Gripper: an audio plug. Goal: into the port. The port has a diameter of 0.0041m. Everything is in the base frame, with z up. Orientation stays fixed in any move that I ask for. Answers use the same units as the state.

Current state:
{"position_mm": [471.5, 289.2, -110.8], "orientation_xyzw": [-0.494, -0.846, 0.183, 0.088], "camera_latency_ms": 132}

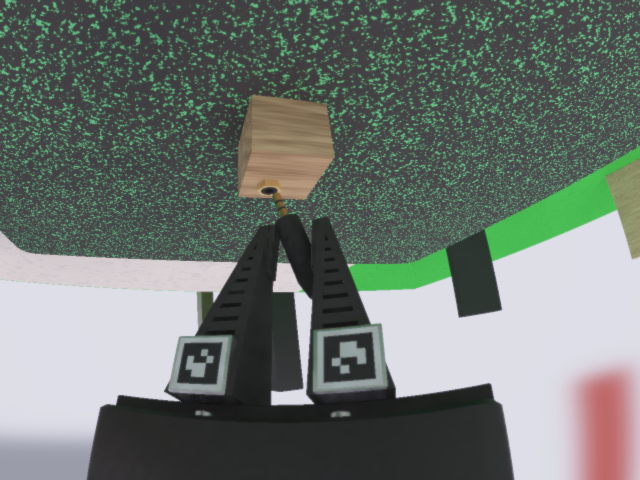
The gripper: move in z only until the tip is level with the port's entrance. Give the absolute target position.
[471.5, 289.2, -113.4]
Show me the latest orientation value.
[-0.494, -0.846, 0.183, 0.088]
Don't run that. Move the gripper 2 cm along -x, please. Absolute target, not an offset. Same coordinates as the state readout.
[451.5, 289.2, -110.8]
